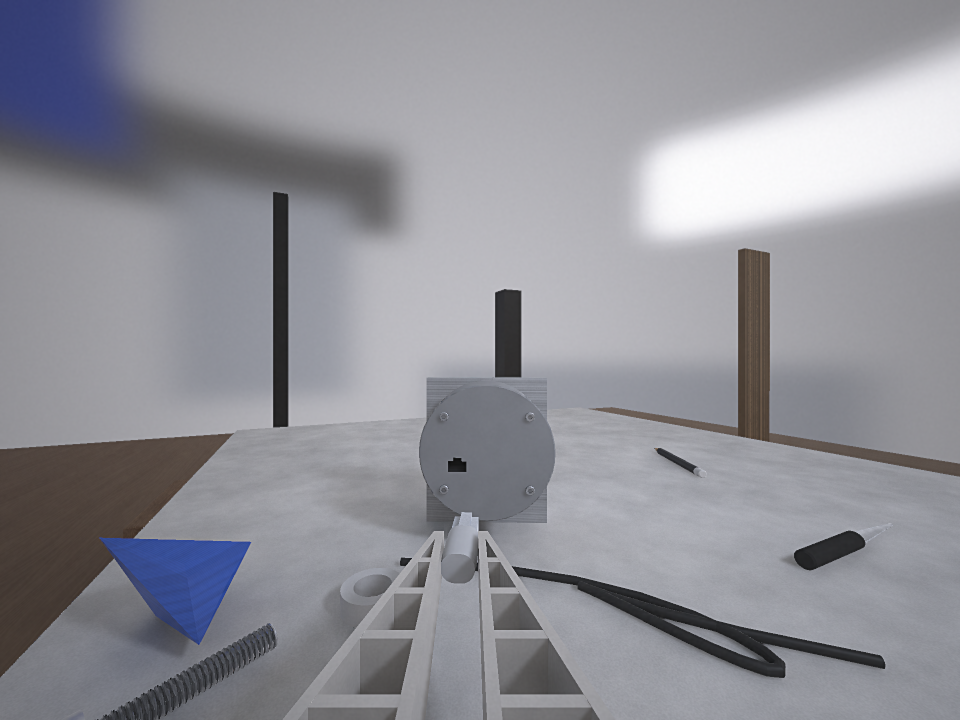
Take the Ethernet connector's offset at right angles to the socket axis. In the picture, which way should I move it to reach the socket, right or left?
left
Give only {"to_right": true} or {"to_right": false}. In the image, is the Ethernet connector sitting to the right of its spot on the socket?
{"to_right": true}
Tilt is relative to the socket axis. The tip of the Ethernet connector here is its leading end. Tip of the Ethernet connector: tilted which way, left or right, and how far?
3° to the right
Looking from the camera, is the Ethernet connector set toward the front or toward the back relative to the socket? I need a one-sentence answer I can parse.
It is set toward the back.
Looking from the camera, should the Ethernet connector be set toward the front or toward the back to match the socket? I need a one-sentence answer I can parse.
It should be set toward the front.
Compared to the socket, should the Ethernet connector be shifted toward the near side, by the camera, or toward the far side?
Toward the near side, 9.6 mm.
